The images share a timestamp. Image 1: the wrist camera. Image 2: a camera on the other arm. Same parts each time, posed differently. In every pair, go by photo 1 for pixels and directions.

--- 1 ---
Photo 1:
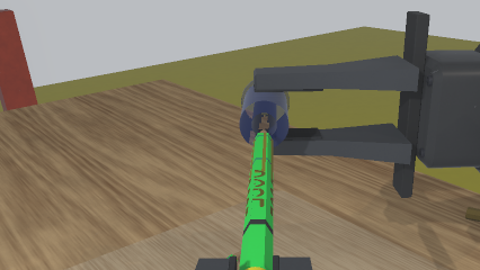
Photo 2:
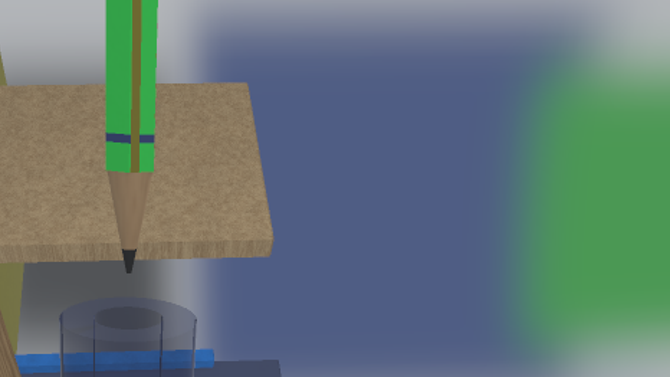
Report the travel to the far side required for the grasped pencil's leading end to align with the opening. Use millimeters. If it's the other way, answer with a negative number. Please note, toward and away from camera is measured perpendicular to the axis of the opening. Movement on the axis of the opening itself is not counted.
0.0
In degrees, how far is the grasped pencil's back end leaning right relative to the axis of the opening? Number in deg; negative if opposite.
0
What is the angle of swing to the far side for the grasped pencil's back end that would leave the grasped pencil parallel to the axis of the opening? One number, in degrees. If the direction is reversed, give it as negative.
0
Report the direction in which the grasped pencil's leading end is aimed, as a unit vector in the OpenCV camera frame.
[-0.03, -0.43, 0.90]

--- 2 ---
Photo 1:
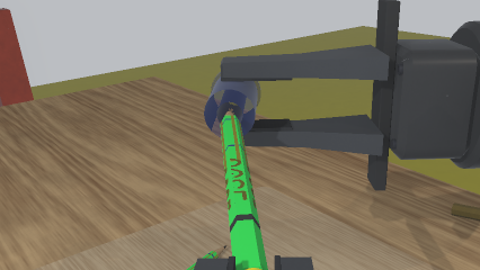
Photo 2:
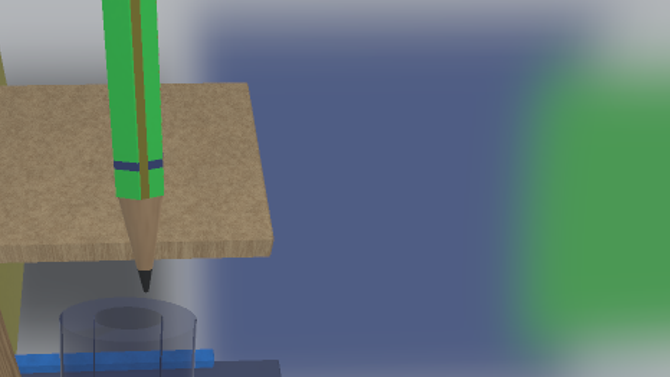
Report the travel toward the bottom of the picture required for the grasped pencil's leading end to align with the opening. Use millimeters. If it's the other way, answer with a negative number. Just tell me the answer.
2.8
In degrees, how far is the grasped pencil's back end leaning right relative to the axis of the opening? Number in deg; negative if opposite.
6
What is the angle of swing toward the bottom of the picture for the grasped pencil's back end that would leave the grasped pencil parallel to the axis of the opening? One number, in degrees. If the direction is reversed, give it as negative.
-4
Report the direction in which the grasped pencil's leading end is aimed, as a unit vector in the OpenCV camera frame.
[-0.14, -0.48, 0.86]

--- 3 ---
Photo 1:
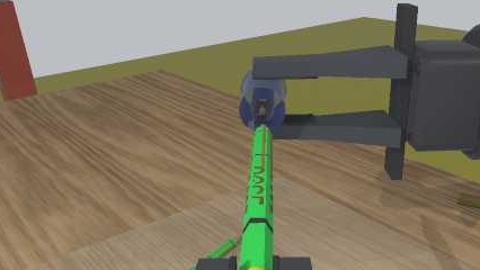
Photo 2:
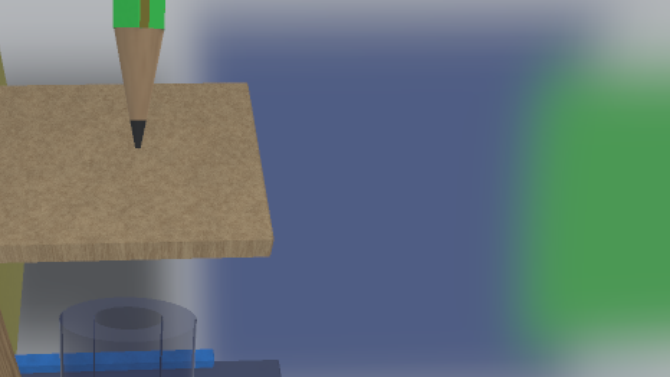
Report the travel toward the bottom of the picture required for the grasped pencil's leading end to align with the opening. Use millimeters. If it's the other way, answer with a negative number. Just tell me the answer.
1.1
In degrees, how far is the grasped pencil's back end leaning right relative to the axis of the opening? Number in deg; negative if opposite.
0
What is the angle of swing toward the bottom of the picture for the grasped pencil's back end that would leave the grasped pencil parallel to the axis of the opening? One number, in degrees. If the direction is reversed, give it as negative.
0
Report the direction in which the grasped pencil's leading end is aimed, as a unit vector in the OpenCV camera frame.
[-0.03, -0.45, 0.89]

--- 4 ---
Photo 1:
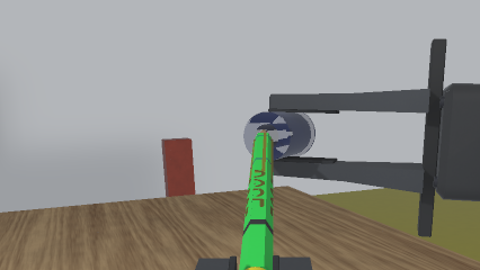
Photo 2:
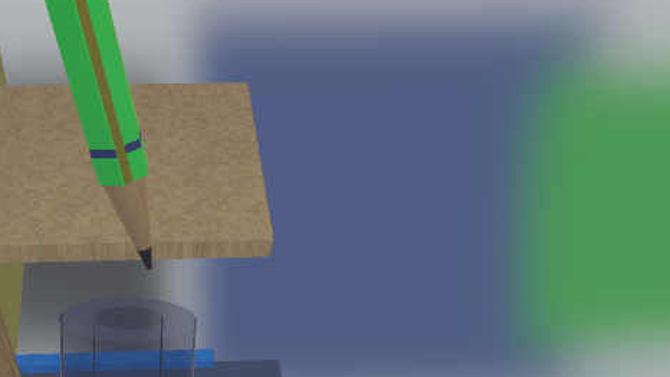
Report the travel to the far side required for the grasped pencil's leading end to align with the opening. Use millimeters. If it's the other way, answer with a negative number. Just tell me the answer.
1.7
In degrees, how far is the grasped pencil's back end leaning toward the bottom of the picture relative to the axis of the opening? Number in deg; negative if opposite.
16
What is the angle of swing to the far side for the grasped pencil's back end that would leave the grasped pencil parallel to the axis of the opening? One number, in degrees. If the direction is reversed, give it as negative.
15
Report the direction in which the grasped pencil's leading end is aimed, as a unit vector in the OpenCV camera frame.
[-0.03, -0.43, 0.90]

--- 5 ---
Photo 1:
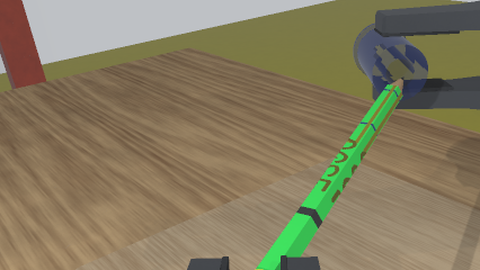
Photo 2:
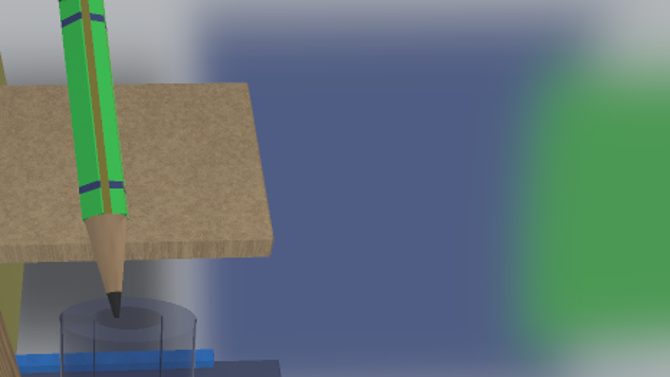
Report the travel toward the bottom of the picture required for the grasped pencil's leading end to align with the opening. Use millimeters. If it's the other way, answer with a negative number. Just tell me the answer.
-1.7
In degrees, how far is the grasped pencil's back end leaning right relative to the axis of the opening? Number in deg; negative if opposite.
-25
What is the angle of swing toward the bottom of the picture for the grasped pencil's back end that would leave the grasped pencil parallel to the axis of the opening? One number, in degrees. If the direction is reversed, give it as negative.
-9
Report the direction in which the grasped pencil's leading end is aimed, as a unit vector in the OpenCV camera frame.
[0.40, -0.56, 0.72]
